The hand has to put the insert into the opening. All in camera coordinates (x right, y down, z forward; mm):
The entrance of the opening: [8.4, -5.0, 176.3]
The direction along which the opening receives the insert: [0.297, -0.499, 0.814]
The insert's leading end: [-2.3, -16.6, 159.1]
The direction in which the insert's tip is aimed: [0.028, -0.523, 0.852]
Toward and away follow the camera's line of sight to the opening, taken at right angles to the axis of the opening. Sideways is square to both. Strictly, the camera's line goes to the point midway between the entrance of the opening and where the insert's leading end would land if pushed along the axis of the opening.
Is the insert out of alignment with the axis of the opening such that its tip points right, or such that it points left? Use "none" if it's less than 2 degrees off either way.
left
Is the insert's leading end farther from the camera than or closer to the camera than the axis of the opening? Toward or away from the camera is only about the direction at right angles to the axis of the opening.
closer
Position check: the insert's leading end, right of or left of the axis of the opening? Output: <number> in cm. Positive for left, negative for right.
1.56
